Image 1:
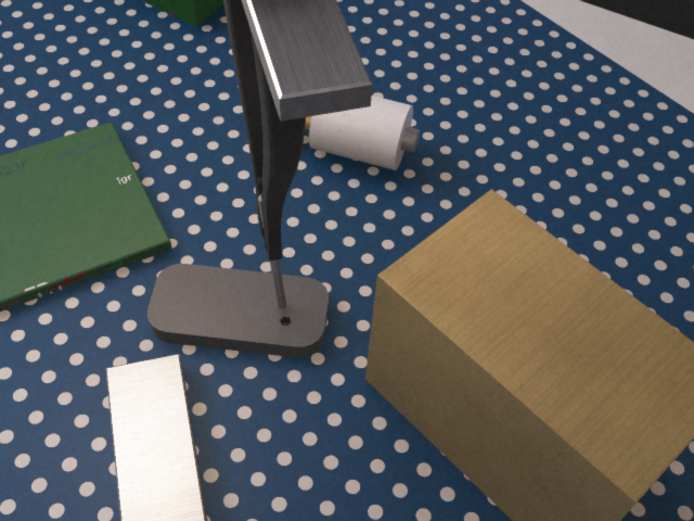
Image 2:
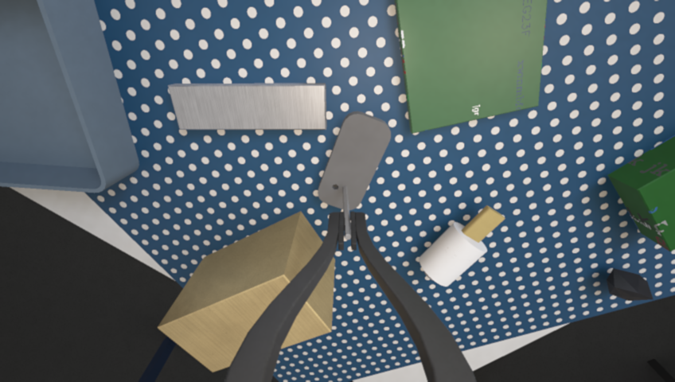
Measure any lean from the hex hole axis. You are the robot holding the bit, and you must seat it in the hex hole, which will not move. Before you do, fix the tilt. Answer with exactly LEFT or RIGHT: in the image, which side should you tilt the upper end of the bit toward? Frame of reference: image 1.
RIGHT

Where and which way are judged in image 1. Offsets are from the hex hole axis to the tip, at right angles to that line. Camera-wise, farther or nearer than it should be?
Farther

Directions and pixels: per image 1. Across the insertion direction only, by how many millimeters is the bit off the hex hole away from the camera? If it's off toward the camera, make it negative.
+6.1 mm

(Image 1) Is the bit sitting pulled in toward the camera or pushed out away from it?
Pushed out away from the camera, 6.1 mm.

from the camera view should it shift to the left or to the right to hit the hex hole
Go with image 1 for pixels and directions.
to the right

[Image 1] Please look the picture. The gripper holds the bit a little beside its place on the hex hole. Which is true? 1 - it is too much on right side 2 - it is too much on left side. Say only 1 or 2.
2

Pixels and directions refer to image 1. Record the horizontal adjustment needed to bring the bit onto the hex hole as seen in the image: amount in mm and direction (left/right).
1.2 mm right
